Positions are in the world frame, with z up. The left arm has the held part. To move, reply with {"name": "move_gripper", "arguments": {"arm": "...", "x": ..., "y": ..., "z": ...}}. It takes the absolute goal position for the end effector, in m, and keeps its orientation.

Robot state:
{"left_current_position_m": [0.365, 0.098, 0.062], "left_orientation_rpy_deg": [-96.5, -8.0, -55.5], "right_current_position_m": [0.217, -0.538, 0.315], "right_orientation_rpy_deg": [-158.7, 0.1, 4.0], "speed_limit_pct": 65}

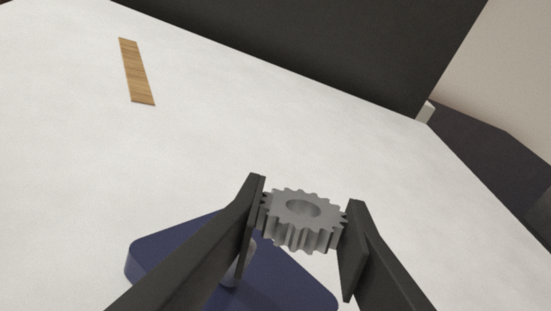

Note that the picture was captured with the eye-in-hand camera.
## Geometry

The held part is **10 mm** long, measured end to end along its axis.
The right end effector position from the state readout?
[0.217, -0.538, 0.315]
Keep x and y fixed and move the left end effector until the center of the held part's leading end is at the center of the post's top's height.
{"name": "move_gripper", "arguments": {"arm": "left", "x": 0.365, "y": 0.098, "z": 0.045}}
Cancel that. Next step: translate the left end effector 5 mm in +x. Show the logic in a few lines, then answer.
Now at [0.365, 0.098, 0.062]
Move by [0.005, 0.000, 0.000]
x: 0.365 + 0.005 = 0.370
y: 0.098 + 0.000 = 0.098
z: 0.062 + 0.000 = 0.062
Final answer: {"name": "move_gripper", "arguments": {"arm": "left", "x": 0.370, "y": 0.098, "z": 0.062}}
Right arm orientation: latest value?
[-158.7, 0.1, 4.0]
